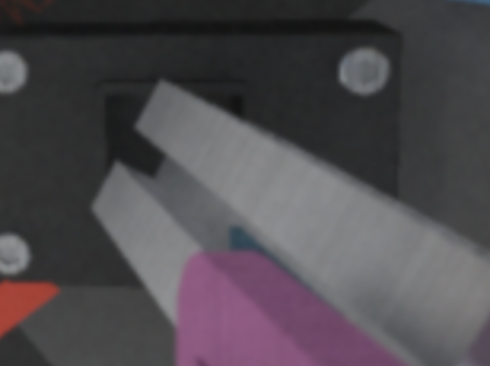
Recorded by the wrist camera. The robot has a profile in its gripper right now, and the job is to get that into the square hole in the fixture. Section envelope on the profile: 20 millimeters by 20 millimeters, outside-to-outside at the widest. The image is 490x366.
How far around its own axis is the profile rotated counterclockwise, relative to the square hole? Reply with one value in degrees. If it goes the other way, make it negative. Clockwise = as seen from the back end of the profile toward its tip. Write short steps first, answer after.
Across its tip, its midline runs from (156, 240) to (227, 112)
Matched to the square hole, that would run from (191, 248) to (191, 104)
So it's rolled about 28° clockwise
Answer: -28

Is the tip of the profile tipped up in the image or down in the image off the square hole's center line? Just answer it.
down

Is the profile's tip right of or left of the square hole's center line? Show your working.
Tip at (191, 177), square hole at (173, 158)
Gap along the axis ≈ 25.2 mm
Pushed straight in, it lands at (181, 140)
Its miss has a component of 7.6 px right
Scale that way ≈ 6.64 px/mm
Offset = 7.6 / 6.64 = 1.1 mm
Answer: right

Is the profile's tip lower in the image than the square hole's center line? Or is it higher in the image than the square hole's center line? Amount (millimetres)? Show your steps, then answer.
Tip at (191, 177), square hole at (173, 158)
Gap along the axis ≈ 25.2 mm
Pushed straight in, it lands at (181, 140)
Its miss has a component of 19.1 px up in the image
Scale that way ≈ 6.23 px/mm
Offset = 19.1 / 6.23 = 3.1 mm
Answer: 3.1 mm higher
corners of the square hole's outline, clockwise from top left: (105, 94), (243, 94), (241, 224), (106, 220)
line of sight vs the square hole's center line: 13 deg
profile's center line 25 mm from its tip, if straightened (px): (205, 226)
